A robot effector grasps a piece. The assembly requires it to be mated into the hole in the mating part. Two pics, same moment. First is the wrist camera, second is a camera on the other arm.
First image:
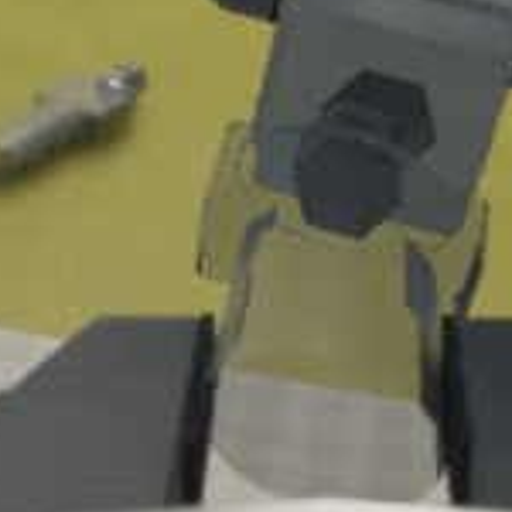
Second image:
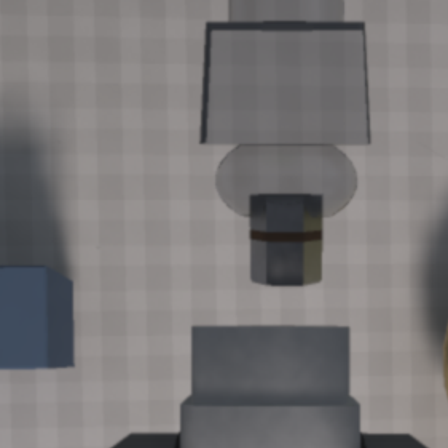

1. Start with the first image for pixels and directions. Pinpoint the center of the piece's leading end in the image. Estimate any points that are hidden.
x=351, y=149

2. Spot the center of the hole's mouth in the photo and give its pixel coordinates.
x=379, y=124

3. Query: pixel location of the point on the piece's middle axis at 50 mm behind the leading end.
x=332, y=337

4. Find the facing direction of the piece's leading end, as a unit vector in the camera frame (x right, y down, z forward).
[0.02, -0.27, 0.96]

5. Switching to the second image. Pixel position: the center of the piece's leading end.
x=286, y=282

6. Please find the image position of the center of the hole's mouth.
x=270, y=326

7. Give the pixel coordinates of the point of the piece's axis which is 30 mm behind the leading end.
x=286, y=63

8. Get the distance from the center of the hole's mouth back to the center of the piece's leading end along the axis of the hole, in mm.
6.3 mm

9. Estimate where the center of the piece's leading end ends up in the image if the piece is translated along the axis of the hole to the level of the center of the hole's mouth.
x=286, y=326

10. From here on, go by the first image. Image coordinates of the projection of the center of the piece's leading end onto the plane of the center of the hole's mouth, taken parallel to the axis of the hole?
x=356, y=123

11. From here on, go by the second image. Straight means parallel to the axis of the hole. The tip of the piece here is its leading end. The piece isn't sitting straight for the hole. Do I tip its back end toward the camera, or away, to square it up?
Away

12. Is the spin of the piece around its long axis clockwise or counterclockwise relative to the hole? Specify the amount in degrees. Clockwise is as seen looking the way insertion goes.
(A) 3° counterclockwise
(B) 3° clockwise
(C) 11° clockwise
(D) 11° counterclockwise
B

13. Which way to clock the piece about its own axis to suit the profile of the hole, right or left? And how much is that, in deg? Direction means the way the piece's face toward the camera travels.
right, 3°
